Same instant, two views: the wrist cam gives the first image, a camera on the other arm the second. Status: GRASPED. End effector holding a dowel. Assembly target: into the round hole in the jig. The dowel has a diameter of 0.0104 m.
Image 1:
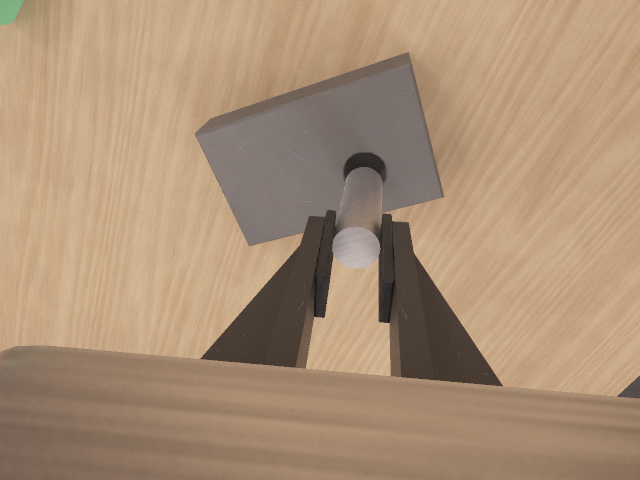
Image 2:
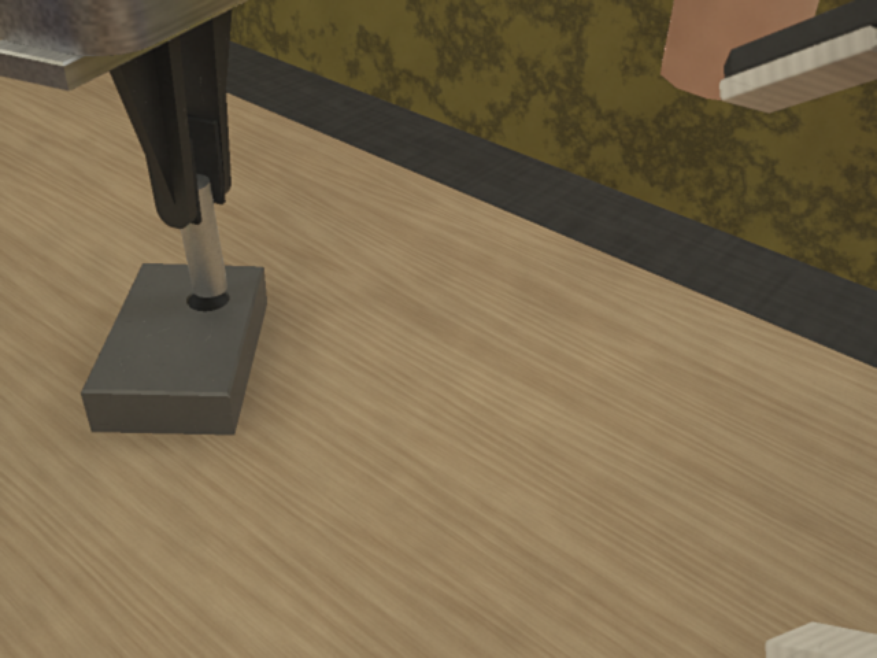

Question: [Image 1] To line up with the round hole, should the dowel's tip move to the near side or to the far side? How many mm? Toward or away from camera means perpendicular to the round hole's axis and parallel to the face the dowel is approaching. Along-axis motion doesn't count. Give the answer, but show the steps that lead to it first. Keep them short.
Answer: Image 1: tip at (363, 184), round hole at (364, 172)
Image 2: tip at (210, 287), round hole at (208, 299)
Let g be the gap along the axis, d the offset away from image 1's camera, and s the offset to the right in image 1
s ≈ 0.0 mm
In image 1 it looks 3.2 mm out along the axis: 0.39 g + 0.92 d = 3.2
In image 2 it looks 3.4 mm out along the axis: 0.82 g - 0.34 d + 0.46 s = 3.4
Solving: g = 4.8 mm, d = 1.5 mm
So: 1.5 mm to the near side
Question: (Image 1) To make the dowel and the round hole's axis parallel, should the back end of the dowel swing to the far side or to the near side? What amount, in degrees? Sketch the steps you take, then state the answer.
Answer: If it were straight, the dowel would be seen about 24° from end-on
It's seen about 23° from end-on
Its back end leans 24 - 23 = 1° to the near side, so its tip points to the far side
So: 1 deg to the far side
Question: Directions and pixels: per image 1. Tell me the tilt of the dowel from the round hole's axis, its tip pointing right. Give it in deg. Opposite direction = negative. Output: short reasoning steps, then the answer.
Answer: Tip at (363, 184)
30 mm back along its center line: (357, 236)
If it were straight, that would be at (359, 240)
The difference has a component of 2.5 px left
At about 4.46 px/mm, that's 2.5 / 4.46 = 0.6 mm
Its back end leans asin(0.6 / 30) = 1° that way, so its tip points right
So: 1
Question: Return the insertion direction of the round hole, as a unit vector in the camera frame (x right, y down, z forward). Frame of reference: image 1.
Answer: [0.11, -0.51, 0.85]
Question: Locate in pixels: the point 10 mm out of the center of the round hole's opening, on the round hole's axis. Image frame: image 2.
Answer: (204, 271)
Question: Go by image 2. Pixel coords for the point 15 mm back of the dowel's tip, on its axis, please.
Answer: (202, 245)
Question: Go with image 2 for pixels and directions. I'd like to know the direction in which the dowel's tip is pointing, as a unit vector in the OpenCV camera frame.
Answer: [-0.01, 0.79, 0.61]
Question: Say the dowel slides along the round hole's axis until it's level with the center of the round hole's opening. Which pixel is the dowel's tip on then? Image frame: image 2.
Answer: (212, 300)
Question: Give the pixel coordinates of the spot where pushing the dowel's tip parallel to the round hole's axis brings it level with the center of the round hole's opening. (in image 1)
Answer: (364, 177)
